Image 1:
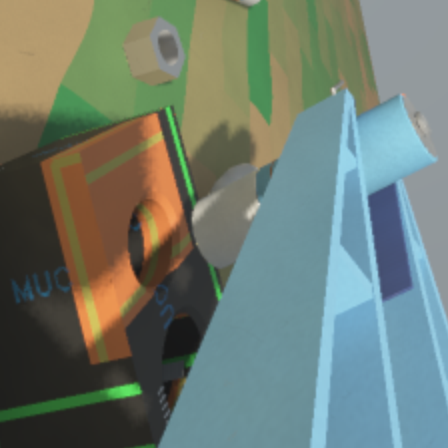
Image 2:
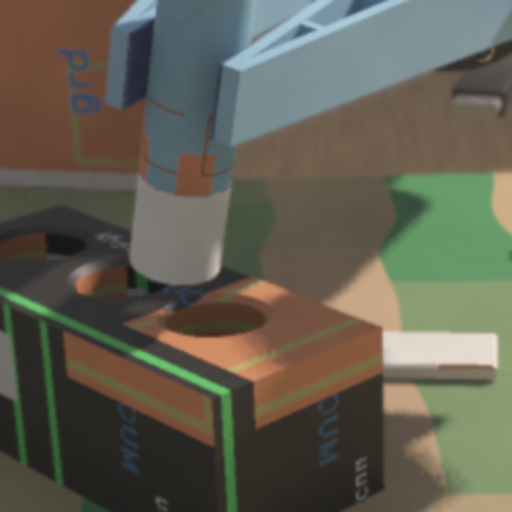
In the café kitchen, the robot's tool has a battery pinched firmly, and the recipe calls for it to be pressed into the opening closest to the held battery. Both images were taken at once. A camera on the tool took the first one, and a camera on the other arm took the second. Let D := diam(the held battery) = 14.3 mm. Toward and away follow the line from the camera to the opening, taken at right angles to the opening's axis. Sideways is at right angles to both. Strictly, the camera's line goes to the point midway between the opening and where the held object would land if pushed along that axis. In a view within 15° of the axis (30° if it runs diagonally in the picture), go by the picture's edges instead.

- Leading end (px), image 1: (212, 232)
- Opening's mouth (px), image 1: (155, 240)
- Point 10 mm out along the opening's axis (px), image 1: (200, 229)
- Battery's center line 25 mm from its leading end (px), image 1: (312, 181)
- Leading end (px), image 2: (174, 264)
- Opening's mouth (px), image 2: (215, 314)
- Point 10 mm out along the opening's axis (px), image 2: (212, 258)
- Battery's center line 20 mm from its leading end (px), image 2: (188, 152)
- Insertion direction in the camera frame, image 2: [-0.01, 0.91, 0.41]
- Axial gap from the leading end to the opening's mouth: 9.6 mm
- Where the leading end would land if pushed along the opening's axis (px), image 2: (178, 318)
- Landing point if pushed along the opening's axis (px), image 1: (172, 242)

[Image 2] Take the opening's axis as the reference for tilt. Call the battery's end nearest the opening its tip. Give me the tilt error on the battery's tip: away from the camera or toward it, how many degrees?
Away from the camera, 9°

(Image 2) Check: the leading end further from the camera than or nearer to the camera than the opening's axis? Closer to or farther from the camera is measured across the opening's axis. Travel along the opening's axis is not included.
Nearer

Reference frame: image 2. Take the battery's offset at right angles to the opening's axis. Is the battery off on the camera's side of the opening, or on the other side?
the camera's side

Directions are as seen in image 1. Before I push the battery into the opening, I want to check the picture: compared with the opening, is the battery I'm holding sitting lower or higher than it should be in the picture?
lower
